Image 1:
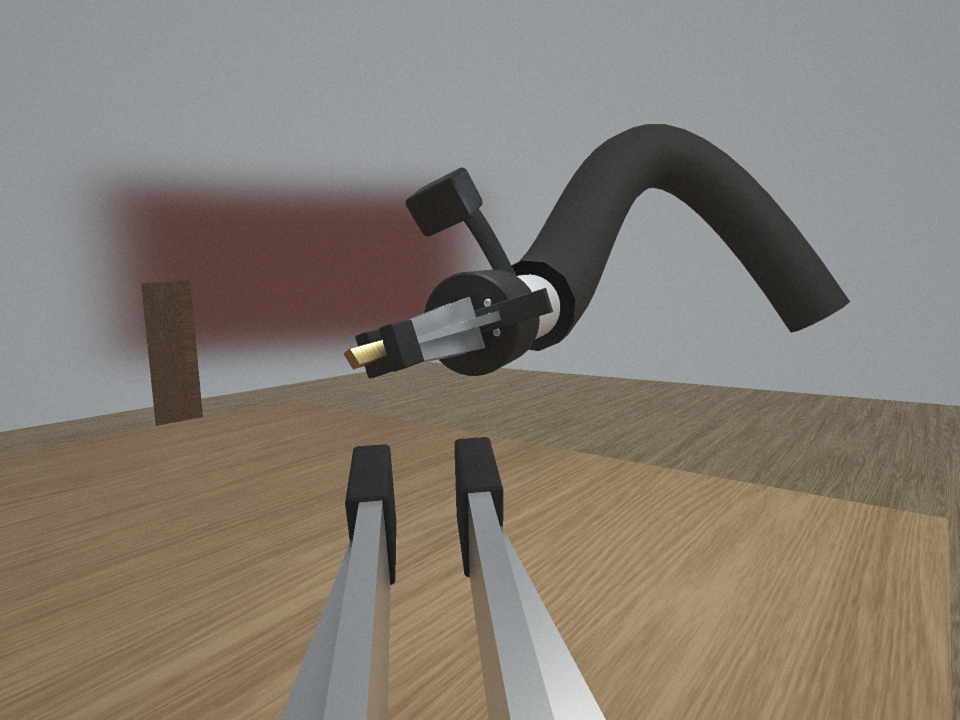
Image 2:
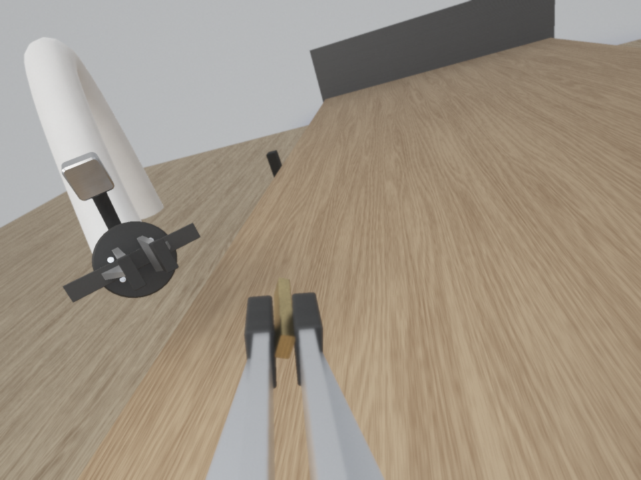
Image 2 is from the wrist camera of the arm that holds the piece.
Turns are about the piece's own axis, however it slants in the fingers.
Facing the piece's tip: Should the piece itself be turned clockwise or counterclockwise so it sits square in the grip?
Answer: clockwise
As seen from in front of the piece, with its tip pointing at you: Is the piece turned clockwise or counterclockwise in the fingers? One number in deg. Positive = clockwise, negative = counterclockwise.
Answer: -17
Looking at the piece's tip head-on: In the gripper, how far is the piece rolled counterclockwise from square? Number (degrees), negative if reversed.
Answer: +17
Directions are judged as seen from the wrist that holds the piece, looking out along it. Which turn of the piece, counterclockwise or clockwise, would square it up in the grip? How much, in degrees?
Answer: 17° counterclockwise
